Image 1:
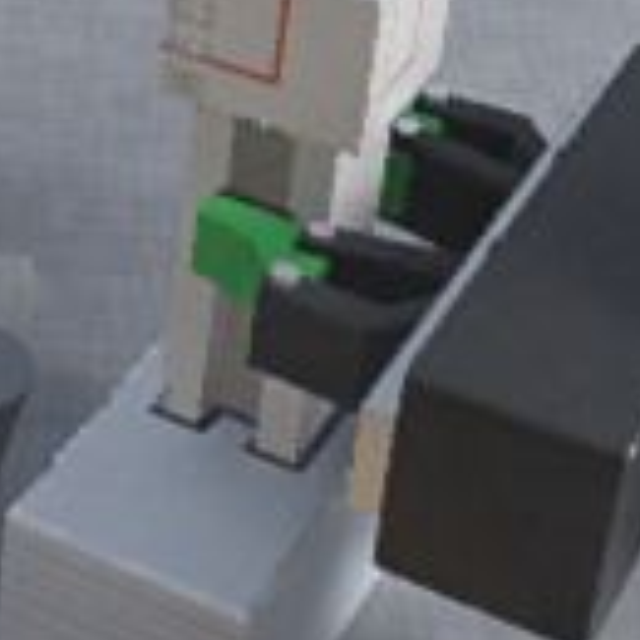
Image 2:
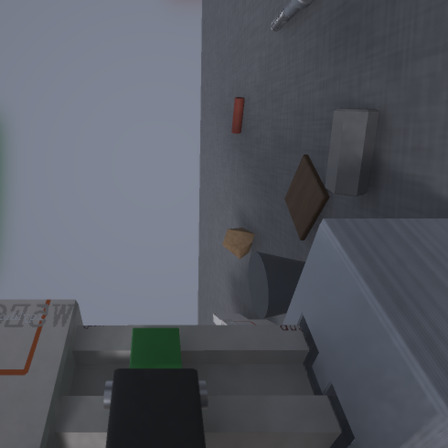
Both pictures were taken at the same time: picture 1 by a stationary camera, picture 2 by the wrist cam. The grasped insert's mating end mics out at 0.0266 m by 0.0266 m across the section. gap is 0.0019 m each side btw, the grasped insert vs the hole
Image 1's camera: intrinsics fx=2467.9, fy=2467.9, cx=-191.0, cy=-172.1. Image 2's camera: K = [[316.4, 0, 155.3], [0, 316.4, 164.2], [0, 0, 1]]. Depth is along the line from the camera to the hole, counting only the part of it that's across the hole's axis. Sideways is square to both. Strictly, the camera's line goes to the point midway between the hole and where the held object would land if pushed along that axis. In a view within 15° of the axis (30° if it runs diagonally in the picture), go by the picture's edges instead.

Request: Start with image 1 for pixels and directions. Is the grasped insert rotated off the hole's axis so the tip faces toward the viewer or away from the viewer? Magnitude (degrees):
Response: away, 0.4°
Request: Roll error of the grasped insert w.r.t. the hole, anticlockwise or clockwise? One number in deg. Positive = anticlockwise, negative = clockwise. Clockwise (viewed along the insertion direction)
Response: 0.0
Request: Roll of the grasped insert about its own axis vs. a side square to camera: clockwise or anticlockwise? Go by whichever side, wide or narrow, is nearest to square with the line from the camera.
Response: clockwise
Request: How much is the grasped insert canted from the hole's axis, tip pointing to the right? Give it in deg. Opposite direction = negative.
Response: 0.2
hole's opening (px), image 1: (257, 398)
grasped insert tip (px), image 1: (255, 400)
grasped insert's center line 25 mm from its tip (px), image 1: (270, 289)
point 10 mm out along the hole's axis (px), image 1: (263, 355)
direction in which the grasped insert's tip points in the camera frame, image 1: [-0.03, 0.91, 0.42]
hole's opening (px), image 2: (309, 392)
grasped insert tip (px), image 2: (307, 393)
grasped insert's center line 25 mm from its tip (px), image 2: (223, 393)
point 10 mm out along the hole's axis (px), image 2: (275, 392)
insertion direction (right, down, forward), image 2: [1.00, 0.00, 0.00]
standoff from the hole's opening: 0.2 mm
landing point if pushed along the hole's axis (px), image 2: (308, 393)
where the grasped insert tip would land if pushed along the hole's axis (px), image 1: (255, 401)
